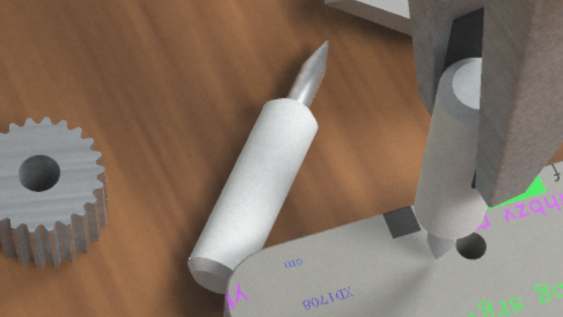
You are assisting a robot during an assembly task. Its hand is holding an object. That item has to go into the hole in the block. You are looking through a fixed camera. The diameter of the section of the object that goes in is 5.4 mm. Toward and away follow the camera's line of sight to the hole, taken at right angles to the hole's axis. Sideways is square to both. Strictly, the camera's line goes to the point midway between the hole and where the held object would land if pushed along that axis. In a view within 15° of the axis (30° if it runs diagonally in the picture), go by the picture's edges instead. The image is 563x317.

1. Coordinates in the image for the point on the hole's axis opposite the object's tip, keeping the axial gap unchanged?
(472, 242)

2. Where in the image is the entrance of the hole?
(471, 245)

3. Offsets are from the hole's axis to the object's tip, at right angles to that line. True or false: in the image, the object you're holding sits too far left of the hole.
True

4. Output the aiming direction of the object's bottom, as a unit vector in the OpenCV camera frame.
[0.02, 0.48, 0.88]

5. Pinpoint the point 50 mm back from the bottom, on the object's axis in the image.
(468, 131)

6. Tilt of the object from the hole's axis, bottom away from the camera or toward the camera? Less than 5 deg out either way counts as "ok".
ok

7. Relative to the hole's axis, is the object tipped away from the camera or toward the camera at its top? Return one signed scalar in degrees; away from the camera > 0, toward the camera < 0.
-1

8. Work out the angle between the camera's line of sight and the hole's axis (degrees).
28 deg

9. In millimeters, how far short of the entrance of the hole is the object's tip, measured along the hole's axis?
1.4 mm

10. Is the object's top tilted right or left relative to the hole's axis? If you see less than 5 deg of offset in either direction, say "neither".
neither

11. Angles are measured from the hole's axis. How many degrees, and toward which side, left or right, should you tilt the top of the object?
2 degrees, right

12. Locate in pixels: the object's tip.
(436, 257)

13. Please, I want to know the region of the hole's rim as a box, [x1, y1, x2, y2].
[455, 231, 486, 259]

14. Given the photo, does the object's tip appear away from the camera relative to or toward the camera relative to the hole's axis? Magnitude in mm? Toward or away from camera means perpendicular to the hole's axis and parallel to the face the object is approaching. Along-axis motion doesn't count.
Toward, 5.9 mm

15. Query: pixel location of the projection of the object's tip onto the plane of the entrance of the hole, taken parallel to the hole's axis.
(435, 260)
